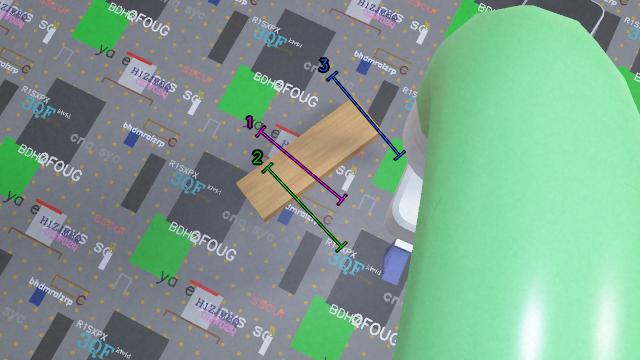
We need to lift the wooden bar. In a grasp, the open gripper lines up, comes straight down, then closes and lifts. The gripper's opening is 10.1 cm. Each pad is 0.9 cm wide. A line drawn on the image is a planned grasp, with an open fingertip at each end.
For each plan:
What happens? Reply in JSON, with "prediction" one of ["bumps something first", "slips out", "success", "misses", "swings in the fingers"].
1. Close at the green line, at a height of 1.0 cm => {"prediction": "bumps something first"}
